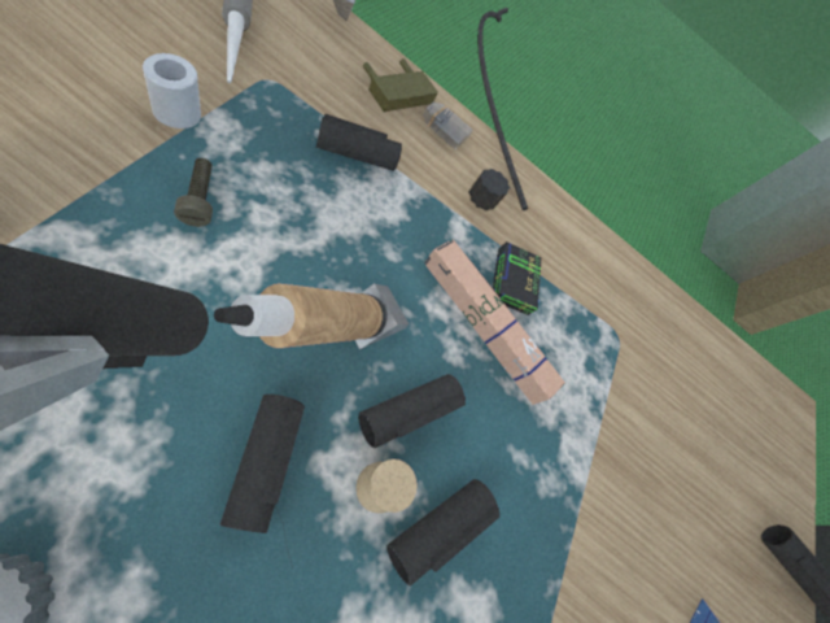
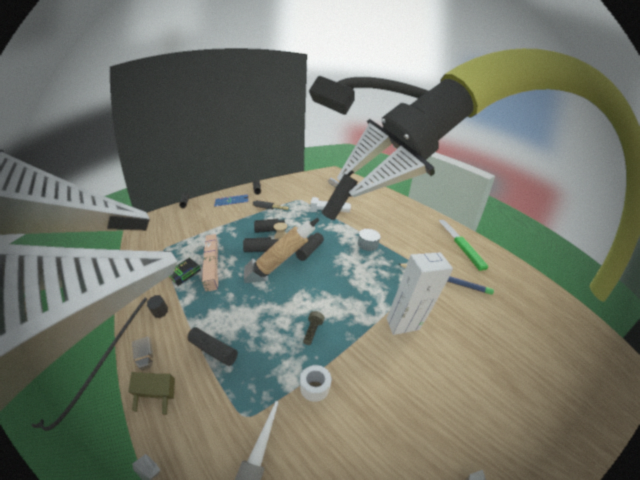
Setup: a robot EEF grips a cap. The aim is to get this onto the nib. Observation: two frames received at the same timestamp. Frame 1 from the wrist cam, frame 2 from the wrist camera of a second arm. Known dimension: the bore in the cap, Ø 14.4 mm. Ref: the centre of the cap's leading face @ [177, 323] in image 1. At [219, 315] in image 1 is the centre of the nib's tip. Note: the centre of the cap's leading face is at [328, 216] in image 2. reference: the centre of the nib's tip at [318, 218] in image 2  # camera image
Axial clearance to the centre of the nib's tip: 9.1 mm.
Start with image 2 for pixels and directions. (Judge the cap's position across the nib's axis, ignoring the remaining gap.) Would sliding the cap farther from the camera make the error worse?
Yes
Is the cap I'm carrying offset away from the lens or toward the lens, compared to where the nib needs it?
It's offset away from the lens.
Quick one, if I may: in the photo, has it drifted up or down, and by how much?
Down, 4.5 mm
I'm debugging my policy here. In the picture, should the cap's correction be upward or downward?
Upward
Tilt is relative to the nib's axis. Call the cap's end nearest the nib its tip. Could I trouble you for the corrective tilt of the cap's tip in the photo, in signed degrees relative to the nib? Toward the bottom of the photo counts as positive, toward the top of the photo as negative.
-18.2°
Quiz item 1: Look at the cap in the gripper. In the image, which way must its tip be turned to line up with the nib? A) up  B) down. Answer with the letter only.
A
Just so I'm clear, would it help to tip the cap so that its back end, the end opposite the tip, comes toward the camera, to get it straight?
No
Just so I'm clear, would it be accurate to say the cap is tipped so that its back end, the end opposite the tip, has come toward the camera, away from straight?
Yes
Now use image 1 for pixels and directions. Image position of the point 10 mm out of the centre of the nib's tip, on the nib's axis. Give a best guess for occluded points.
[187, 314]
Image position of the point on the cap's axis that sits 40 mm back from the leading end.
[24, 304]
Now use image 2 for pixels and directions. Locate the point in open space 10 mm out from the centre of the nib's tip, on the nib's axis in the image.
[325, 212]
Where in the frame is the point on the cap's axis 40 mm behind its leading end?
[347, 183]
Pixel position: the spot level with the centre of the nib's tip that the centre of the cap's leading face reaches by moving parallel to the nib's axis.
[321, 221]
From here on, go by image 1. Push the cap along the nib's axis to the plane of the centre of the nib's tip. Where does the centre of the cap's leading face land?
[206, 322]
